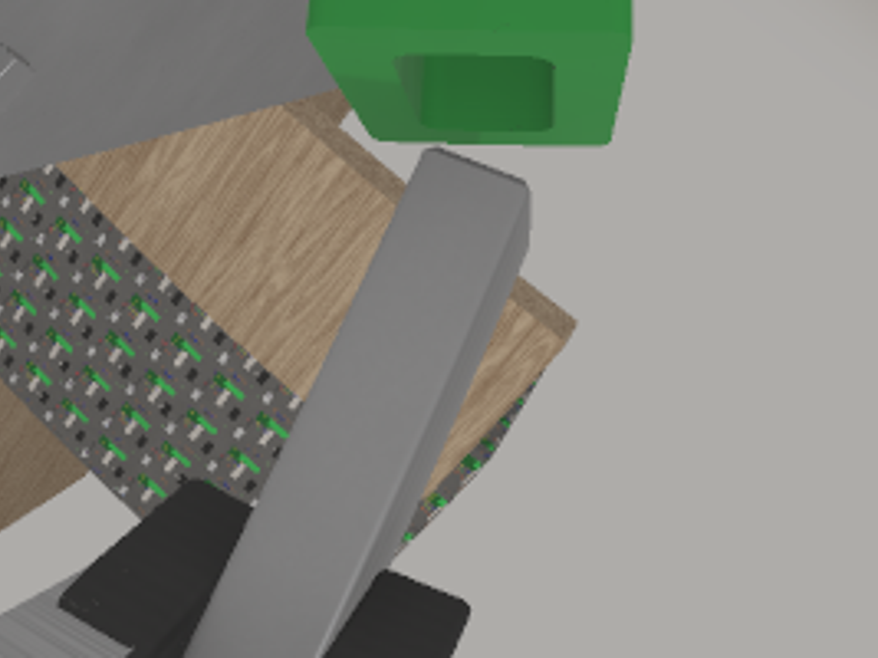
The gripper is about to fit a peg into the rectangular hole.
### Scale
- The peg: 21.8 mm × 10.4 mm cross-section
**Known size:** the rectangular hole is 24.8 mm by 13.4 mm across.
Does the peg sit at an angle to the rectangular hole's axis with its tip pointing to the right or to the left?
right
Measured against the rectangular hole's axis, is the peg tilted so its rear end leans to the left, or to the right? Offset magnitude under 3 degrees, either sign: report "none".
left
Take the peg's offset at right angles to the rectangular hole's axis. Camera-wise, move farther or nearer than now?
Nearer
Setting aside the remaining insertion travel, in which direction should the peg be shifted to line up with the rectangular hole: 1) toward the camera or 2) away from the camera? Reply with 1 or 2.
1
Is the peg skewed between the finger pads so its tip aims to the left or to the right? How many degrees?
0.0 degrees
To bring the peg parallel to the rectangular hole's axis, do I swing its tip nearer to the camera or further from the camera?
nearer
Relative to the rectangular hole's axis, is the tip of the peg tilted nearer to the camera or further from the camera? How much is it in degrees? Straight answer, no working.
further, 5.1 degrees
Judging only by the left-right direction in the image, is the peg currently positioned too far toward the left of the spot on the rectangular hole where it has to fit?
No
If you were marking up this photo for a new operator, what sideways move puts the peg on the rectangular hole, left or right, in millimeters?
Left, 0.6 mm
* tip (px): (483, 195)
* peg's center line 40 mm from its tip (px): (313, 571)
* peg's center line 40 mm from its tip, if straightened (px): (472, 603)
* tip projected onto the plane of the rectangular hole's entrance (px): (485, 124)
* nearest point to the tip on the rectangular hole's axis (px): (477, 174)
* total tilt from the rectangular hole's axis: 21.4 degrees
